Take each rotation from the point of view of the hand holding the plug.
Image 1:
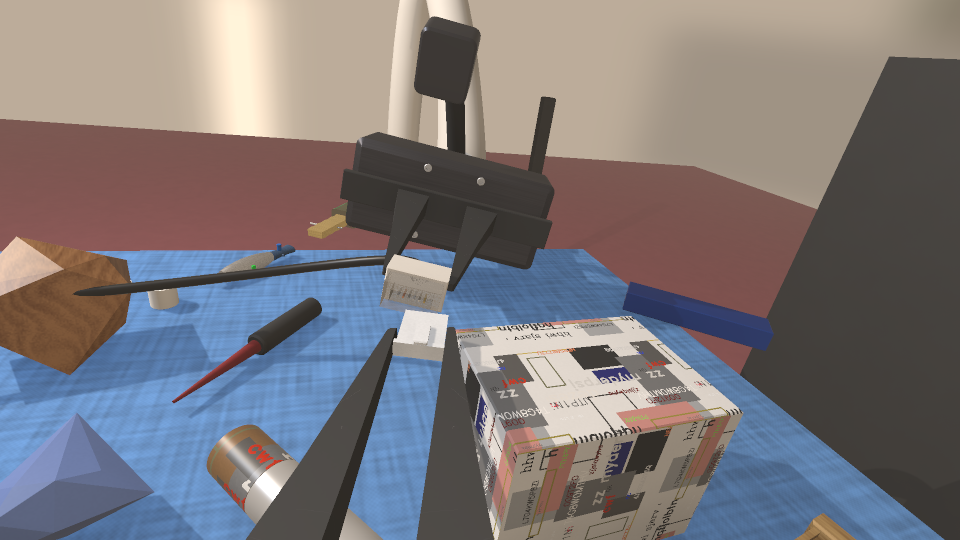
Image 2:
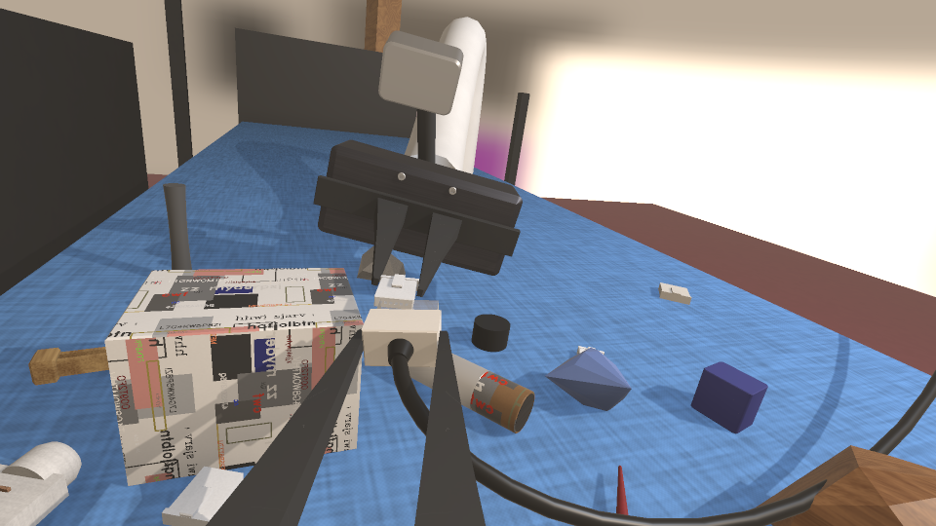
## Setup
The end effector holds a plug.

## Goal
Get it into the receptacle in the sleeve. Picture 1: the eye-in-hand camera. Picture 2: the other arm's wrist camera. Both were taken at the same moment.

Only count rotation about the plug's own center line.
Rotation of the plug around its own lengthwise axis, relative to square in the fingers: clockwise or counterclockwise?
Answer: clockwise
